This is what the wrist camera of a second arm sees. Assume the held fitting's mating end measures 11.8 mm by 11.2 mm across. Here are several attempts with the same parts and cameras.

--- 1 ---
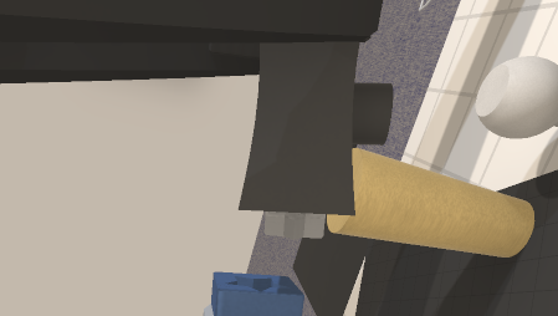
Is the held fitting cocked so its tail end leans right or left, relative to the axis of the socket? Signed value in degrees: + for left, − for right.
2
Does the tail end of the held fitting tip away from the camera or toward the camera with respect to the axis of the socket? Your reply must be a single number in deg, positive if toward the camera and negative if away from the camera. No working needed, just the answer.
1
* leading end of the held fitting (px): (293, 235)
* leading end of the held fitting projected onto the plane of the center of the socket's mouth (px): (287, 285)

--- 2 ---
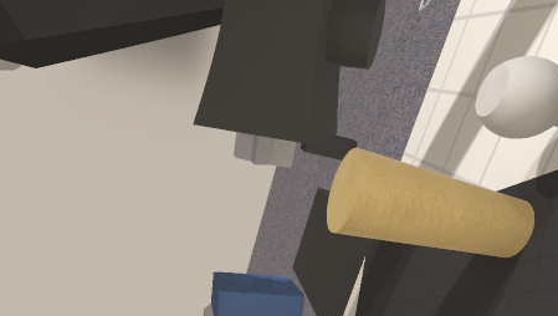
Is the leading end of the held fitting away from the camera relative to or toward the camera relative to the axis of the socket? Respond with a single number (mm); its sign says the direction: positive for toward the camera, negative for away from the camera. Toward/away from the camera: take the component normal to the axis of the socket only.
2.8
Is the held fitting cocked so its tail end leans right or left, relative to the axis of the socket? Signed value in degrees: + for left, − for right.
-3
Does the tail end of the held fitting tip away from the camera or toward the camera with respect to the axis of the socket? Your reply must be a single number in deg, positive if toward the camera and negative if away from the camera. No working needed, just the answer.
8
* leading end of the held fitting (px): (264, 161)
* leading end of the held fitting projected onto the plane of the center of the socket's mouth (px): (251, 285)

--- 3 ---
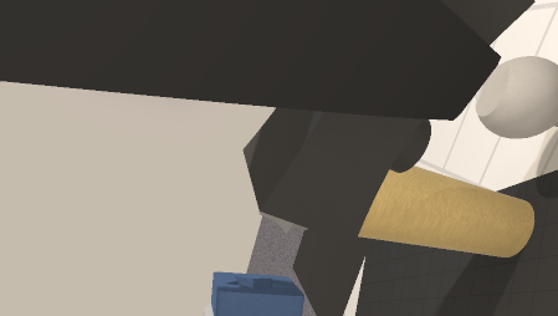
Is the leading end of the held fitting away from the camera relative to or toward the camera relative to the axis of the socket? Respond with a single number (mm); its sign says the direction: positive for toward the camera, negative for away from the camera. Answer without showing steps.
-4.7
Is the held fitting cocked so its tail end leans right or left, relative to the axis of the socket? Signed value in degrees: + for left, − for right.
-23
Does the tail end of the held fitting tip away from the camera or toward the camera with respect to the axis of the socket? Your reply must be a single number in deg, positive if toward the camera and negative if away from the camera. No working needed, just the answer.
21
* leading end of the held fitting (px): (281, 217)
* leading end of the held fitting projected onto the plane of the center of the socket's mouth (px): (274, 280)

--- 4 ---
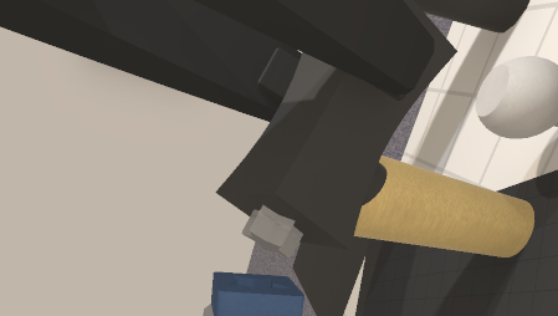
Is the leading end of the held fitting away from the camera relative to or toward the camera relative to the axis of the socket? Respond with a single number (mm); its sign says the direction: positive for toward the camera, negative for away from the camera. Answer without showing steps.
-1.3
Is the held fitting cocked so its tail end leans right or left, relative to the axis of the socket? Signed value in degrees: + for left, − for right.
-23
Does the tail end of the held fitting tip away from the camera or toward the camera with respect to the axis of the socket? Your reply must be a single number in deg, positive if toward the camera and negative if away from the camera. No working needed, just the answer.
-20
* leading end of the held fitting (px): (265, 244)
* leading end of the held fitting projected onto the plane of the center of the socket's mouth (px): (261, 282)

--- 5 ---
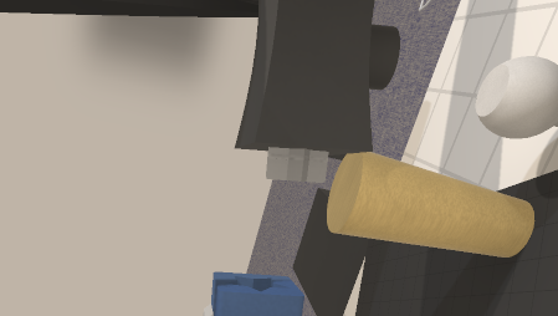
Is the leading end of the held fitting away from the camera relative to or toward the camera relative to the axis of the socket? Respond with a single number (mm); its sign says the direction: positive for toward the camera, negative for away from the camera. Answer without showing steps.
1.2
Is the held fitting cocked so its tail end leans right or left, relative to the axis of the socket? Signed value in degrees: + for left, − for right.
0
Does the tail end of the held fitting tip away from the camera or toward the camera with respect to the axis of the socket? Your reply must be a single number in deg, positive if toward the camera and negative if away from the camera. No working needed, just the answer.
-2
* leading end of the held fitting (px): (292, 180)
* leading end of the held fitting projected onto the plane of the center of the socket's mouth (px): (280, 287)

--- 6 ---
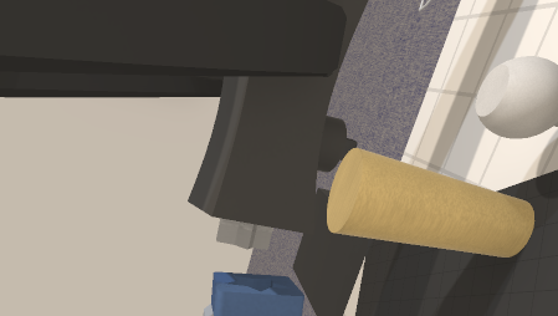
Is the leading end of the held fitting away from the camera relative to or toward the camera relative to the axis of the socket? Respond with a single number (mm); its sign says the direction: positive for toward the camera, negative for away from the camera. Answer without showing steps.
-3.6
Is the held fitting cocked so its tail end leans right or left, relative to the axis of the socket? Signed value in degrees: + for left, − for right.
-7
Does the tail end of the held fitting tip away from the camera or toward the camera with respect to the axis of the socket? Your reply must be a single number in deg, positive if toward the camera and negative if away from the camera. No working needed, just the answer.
-1
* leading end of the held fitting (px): (239, 244)
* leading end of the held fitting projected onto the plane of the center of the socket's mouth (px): (236, 277)

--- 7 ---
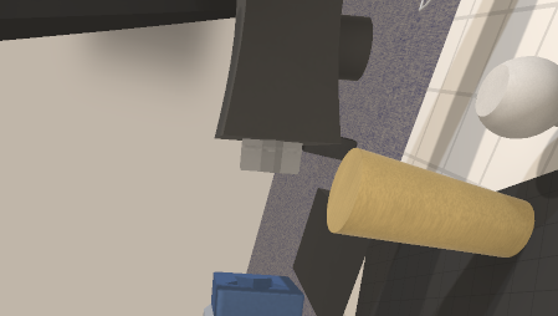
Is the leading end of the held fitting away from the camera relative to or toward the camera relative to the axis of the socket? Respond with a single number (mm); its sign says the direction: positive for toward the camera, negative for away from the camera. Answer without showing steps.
0.0
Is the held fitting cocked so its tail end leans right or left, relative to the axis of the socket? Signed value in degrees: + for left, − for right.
0
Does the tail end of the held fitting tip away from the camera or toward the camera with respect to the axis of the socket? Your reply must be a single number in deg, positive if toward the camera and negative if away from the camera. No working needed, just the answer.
0
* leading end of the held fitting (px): (267, 171)
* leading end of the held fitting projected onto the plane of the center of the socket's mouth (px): (256, 283)

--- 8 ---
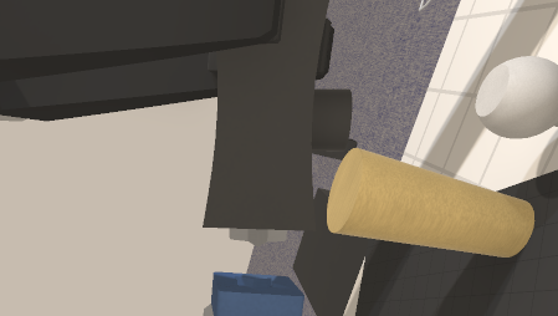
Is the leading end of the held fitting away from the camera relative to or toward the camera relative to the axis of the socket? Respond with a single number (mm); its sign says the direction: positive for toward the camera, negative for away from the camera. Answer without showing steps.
-2.2
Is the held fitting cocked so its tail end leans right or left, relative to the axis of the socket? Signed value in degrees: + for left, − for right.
3
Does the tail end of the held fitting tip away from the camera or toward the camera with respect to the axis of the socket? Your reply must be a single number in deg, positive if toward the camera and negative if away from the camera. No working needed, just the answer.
11
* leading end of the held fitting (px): (257, 237)
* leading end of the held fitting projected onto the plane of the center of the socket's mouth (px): (253, 280)
